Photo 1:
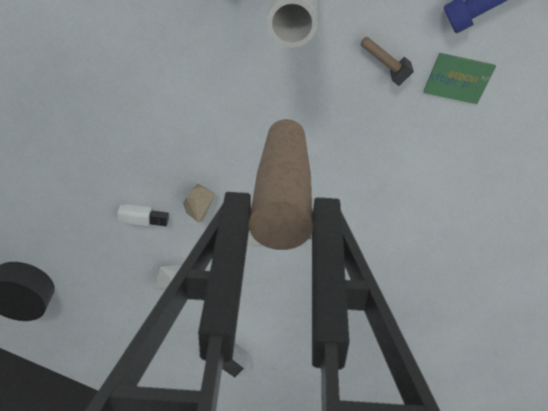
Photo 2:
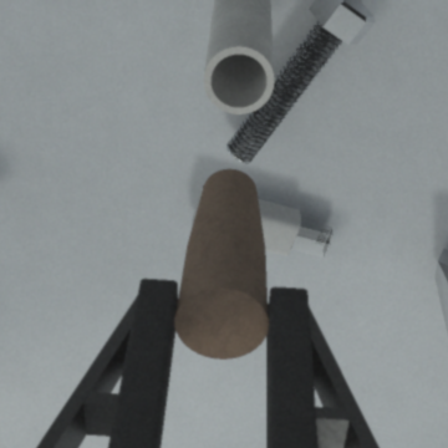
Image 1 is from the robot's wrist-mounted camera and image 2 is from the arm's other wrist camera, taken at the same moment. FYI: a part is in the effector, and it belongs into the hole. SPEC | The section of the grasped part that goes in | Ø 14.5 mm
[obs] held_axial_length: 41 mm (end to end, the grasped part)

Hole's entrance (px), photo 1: (292, 23)
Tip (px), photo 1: (286, 135)
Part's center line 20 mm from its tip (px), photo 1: (283, 174)
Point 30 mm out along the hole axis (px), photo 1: (289, 58)
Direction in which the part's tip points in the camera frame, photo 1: [0.05, -0.63, 0.78]
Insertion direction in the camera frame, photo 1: [0.06, -0.65, 0.76]
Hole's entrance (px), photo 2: (238, 81)
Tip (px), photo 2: (229, 192)
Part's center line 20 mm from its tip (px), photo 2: (226, 249)
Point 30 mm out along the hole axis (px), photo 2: (236, 129)
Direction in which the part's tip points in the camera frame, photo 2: [0.05, -0.63, 0.78]
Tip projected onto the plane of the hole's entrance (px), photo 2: (236, 63)
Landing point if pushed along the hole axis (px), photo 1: (293, 36)

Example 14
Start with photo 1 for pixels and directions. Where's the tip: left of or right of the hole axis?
Right

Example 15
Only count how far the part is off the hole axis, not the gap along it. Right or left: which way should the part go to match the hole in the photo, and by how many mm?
Left, 1 mm

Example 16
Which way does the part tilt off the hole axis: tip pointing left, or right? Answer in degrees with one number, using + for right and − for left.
0

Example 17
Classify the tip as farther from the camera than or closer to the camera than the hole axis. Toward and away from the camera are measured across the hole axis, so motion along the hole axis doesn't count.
Farther

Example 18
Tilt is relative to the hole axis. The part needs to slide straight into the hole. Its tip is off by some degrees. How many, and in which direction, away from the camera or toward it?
2 degrees, away from the camera.

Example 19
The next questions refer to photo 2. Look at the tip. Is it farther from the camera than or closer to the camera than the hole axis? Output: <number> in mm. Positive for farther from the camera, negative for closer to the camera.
-5
